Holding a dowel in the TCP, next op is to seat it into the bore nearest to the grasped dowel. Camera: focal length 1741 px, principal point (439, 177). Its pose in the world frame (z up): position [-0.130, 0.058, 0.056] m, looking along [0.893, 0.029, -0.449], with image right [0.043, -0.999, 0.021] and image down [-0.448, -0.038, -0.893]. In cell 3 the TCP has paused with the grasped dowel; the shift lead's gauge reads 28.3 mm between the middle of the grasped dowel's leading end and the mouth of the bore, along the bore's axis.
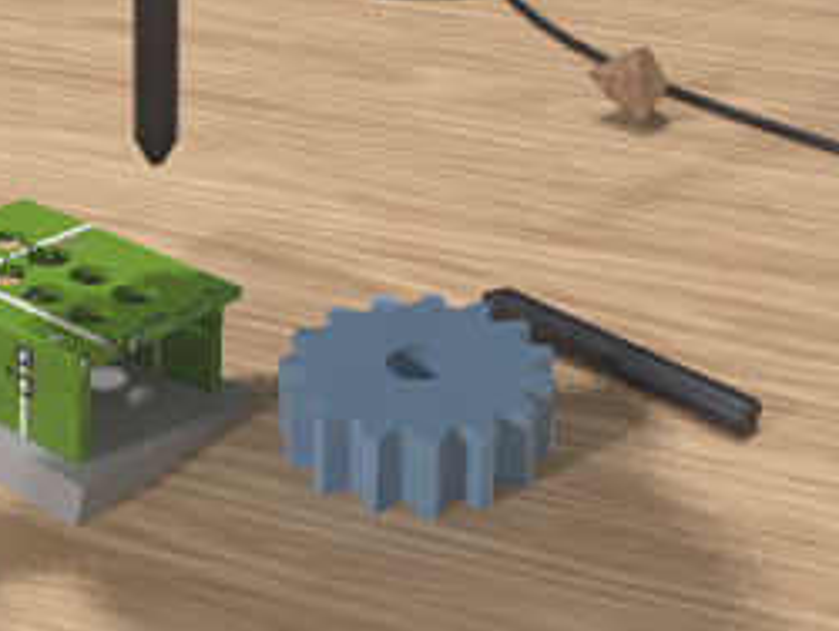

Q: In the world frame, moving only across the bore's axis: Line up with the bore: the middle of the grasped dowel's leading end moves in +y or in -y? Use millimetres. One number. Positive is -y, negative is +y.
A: -3

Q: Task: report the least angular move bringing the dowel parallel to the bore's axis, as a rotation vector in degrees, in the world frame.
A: [1, 0, 0]

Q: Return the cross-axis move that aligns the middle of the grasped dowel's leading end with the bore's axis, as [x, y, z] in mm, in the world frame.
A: [-2.4, 3.5, 0.4]

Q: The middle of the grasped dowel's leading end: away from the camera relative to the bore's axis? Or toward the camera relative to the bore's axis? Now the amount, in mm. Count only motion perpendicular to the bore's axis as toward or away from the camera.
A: away, 2 mm

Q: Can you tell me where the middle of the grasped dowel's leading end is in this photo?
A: (156, 162)

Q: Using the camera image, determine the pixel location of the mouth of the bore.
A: (134, 293)

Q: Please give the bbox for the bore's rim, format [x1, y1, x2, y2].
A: [111, 283, 157, 303]

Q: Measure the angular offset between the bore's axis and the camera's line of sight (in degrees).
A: 63.6°

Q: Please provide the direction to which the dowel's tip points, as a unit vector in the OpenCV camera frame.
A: [-0.07, 0.92, 0.38]

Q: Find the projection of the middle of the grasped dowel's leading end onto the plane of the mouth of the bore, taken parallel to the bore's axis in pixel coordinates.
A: (153, 290)
